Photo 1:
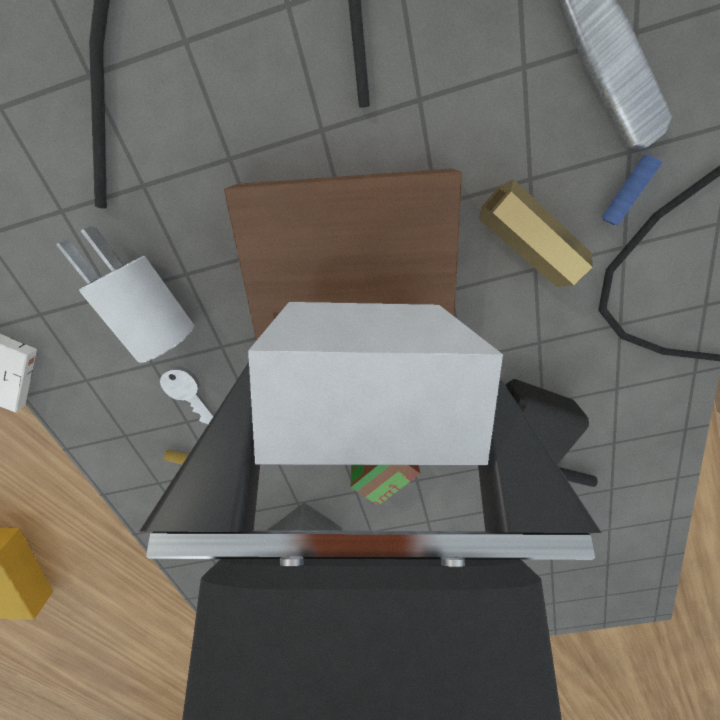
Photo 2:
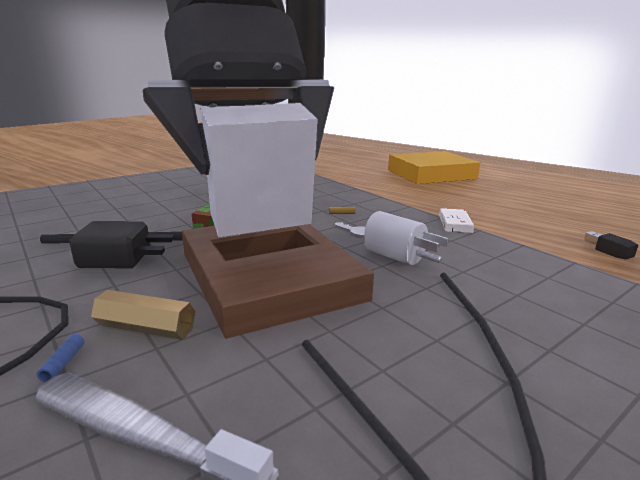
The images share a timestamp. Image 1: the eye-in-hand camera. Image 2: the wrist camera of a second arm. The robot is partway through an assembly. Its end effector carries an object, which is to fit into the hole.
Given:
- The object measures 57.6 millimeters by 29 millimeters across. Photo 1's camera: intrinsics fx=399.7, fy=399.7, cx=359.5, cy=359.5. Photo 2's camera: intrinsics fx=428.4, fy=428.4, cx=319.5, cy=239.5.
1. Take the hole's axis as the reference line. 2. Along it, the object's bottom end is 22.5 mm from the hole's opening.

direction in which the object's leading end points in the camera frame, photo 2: [-0.06, 0.83, 0.56]
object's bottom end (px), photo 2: [260, 218]
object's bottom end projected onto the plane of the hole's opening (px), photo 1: [363, 317]
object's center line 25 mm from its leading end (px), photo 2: [260, 182]

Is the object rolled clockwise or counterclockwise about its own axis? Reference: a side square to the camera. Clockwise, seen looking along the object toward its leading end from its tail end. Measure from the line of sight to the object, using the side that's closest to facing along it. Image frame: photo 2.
counterclockwise
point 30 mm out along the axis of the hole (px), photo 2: [263, 199]

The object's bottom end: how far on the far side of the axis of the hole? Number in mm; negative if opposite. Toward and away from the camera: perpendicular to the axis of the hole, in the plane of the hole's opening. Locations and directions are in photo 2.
-15.2

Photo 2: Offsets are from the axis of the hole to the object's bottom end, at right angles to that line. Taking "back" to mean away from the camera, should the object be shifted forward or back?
back

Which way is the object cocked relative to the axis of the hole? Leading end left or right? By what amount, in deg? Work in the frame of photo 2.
1 degree left
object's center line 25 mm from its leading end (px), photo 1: [366, 358]
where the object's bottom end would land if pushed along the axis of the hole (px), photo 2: [262, 251]

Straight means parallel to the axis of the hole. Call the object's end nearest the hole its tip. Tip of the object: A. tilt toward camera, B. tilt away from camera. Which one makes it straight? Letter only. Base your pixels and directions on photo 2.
A

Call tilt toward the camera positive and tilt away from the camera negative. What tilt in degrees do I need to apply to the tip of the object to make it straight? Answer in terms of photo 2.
+11°
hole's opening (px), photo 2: [264, 241]

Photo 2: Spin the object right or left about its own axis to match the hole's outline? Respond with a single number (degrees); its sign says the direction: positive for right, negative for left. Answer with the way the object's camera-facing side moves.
5

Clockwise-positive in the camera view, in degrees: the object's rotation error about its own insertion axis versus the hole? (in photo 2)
5°
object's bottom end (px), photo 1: [363, 339]

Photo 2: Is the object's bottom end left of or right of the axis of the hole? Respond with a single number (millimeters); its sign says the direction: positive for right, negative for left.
-2.0

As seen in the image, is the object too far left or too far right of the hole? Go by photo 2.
Too far left
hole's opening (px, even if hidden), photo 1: [350, 346]

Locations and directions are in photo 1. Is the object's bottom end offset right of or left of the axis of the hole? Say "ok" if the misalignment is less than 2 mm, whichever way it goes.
right

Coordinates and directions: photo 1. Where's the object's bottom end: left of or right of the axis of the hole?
right
